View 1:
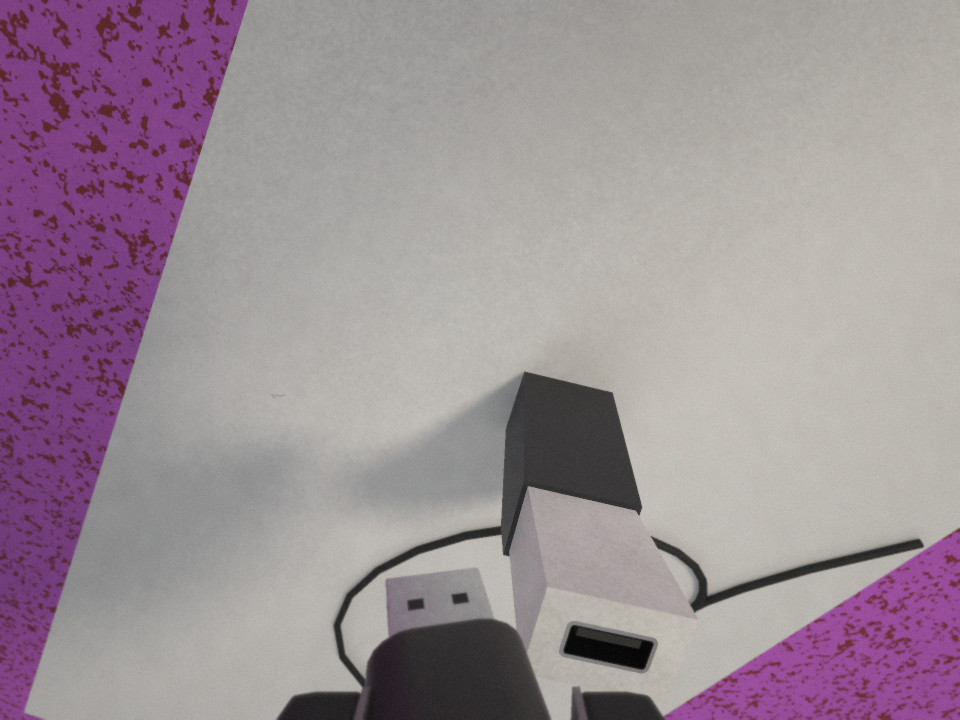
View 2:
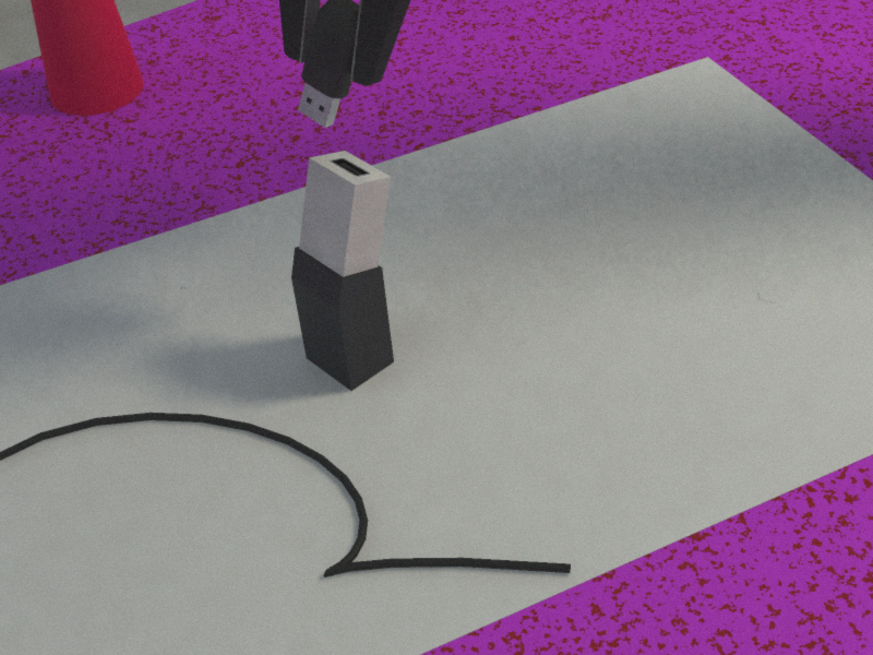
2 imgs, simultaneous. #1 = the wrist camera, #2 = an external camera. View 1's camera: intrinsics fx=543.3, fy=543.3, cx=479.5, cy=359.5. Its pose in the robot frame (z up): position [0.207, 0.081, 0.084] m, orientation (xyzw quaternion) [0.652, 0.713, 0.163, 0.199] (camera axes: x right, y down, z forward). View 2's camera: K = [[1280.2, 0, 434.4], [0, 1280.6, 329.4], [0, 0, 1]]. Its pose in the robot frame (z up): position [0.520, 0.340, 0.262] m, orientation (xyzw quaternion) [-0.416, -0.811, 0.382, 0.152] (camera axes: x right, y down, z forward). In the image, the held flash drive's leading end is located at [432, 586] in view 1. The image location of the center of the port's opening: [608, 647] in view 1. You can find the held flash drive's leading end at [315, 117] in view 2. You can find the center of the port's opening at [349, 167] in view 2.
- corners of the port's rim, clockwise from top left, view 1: [571, 623], [654, 641], [644, 670], [562, 652]
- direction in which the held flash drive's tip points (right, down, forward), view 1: [-0.20, -0.25, 0.95]
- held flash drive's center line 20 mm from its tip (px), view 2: [330, 64]
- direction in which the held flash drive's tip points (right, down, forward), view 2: [-0.29, 0.75, 0.59]
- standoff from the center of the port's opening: 0.53 cm
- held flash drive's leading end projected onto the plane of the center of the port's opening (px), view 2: [313, 132]
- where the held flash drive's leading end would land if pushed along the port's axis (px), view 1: [436, 562]

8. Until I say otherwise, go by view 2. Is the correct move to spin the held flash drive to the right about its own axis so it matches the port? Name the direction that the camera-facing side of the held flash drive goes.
no

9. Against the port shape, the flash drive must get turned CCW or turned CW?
CW

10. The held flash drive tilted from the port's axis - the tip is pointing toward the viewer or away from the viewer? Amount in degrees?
9° away

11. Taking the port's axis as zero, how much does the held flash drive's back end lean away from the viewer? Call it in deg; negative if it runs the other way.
-9

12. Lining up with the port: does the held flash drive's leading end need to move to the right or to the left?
right

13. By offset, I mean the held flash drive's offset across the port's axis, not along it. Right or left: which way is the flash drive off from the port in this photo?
It's off to the left.

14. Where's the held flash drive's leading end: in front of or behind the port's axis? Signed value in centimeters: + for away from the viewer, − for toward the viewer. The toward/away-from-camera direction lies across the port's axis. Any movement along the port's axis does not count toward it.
+2.51

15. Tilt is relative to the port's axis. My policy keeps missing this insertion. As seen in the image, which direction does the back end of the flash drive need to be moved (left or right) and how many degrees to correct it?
Left, 8 degrees

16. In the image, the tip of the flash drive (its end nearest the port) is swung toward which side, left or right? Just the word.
left
